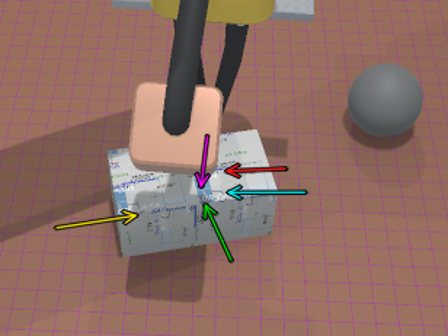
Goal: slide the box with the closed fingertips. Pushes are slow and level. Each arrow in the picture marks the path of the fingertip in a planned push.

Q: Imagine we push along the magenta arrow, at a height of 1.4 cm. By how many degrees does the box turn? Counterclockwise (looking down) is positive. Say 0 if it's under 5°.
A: -18
